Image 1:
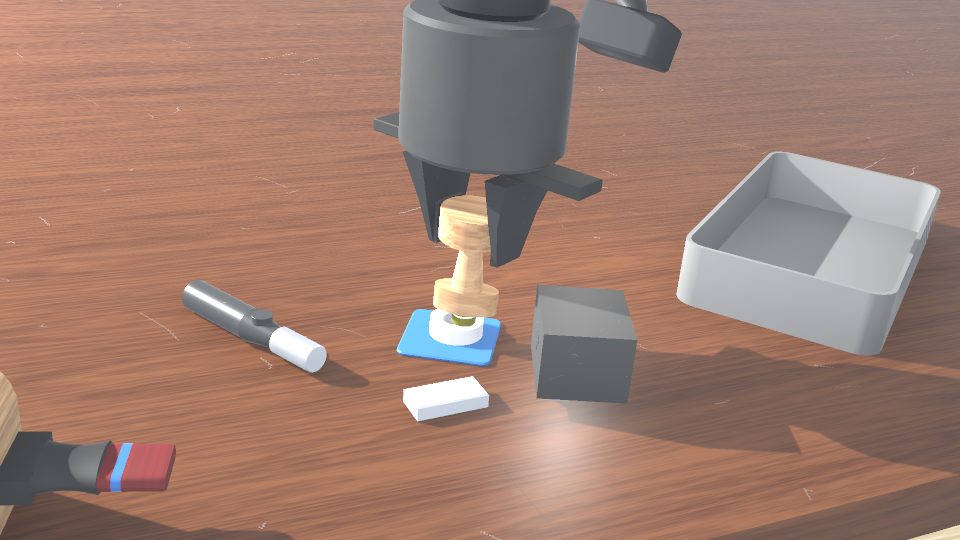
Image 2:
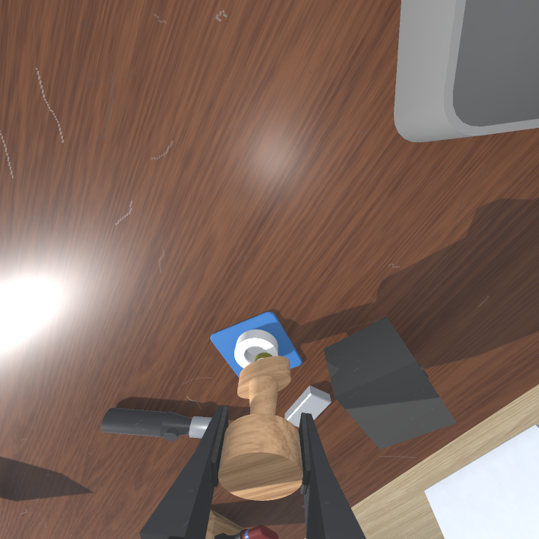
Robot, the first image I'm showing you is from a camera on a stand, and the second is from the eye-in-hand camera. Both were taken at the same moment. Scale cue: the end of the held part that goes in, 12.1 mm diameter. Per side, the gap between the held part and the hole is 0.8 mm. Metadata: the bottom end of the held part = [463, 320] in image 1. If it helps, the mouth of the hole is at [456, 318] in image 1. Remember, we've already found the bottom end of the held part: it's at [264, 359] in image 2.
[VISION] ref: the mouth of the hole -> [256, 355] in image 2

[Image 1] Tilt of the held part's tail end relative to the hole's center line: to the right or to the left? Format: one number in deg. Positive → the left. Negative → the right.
-2
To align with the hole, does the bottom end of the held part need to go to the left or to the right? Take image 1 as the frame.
Left
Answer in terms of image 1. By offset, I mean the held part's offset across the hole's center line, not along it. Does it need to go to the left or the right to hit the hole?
left
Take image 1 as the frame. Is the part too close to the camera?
Yes.
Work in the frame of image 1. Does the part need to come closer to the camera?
No.
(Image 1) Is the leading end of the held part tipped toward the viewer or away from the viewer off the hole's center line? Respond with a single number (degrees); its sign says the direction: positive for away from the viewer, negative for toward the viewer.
1
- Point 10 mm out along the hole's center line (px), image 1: [458, 300]
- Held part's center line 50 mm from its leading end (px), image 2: [261, 448]
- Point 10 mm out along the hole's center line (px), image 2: [254, 368]
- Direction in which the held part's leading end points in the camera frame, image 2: [0.01, -0.40, 0.91]
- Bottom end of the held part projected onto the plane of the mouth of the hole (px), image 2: [264, 358]
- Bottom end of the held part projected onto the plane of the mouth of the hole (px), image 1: [463, 322]
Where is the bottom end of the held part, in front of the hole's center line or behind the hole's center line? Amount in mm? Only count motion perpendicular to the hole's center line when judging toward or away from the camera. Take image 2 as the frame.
Behind, 1.3 mm
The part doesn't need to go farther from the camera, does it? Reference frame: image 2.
No, it doesn't.
